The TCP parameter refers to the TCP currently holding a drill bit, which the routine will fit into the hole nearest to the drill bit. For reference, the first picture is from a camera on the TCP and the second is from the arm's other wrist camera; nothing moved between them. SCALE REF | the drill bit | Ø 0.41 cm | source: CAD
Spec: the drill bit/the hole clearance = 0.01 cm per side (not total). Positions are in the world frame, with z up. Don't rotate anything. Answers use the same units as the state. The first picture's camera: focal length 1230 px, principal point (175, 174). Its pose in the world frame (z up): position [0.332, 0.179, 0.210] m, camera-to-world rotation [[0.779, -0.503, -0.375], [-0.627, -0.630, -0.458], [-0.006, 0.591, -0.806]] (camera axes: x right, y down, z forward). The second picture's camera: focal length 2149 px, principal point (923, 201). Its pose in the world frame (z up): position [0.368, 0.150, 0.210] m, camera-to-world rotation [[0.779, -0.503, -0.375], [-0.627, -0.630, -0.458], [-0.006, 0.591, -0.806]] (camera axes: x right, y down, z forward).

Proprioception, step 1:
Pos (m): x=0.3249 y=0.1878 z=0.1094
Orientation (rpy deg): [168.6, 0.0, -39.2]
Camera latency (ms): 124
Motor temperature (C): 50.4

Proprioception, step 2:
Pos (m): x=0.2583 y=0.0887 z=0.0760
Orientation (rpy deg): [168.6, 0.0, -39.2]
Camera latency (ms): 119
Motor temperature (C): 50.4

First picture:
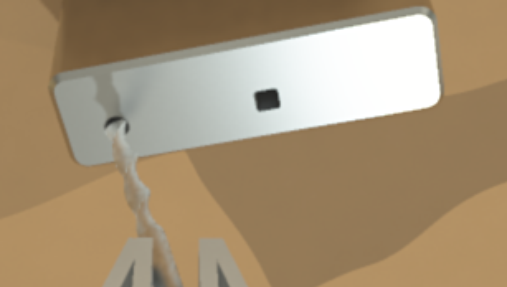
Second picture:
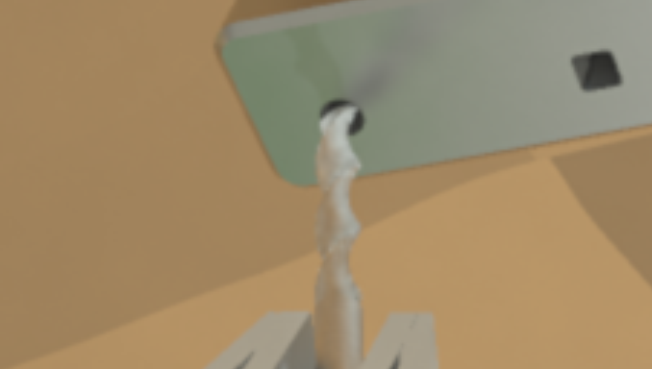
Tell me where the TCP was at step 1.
x=0.3249 y=0.1878 z=0.1094
